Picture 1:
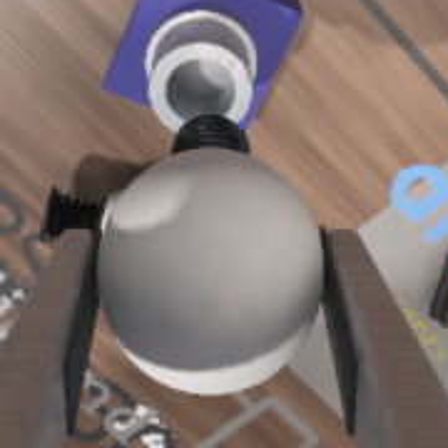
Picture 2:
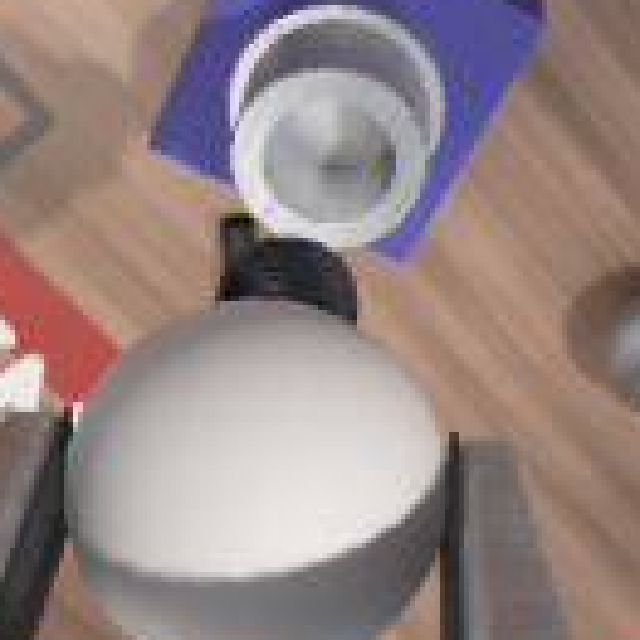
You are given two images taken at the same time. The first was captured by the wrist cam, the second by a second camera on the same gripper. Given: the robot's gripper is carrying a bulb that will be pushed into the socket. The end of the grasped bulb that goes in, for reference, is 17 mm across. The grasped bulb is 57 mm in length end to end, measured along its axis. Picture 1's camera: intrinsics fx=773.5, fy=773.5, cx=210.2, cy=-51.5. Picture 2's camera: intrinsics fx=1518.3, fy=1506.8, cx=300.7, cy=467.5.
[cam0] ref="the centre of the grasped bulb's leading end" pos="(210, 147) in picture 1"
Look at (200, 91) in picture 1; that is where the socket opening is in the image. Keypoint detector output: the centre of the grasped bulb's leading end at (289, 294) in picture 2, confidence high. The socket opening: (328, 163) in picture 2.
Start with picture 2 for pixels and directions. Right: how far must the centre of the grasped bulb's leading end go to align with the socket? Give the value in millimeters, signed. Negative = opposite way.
2.4
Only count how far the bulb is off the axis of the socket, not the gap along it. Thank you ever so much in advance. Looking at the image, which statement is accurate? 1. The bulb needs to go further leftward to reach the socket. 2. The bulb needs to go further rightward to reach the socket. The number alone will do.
2
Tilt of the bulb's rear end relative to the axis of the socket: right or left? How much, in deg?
0.0 degrees
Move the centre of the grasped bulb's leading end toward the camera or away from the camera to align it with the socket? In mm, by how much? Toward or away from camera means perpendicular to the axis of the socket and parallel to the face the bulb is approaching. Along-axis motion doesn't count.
2.3 mm toward
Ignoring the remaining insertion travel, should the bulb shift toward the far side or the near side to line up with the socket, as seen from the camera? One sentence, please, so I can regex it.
It should shift toward the near side.
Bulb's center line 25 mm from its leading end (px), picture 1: (210, 215)
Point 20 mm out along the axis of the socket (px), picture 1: (199, 128)
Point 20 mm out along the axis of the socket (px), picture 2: (318, 231)
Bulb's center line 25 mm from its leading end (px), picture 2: (269, 411)
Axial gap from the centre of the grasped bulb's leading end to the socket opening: 32.4 mm
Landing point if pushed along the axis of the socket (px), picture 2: (308, 176)
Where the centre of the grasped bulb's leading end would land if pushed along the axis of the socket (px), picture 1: (210, 84)
